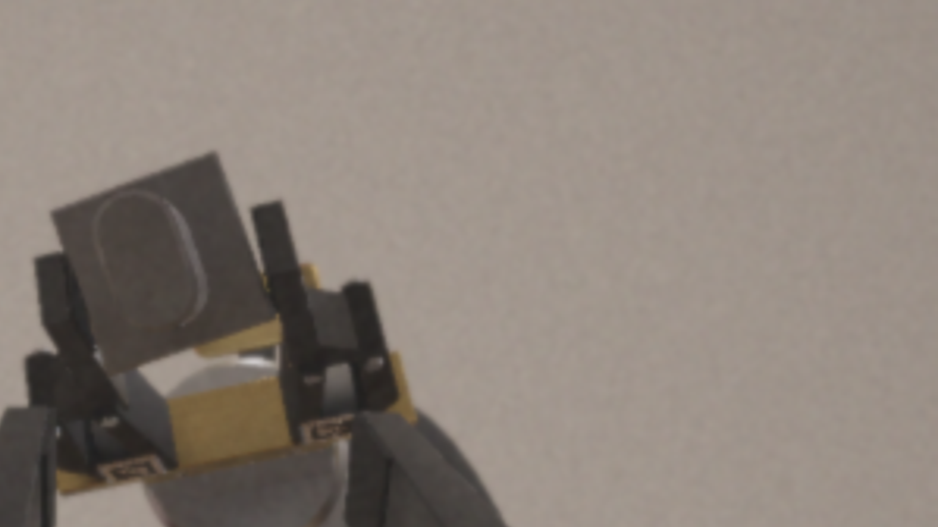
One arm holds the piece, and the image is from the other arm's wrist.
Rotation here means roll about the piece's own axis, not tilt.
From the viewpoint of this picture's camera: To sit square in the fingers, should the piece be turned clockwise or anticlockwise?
clockwise
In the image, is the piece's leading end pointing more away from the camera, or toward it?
toward
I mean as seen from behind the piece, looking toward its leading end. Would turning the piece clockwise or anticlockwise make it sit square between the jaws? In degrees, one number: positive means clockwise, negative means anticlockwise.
-7
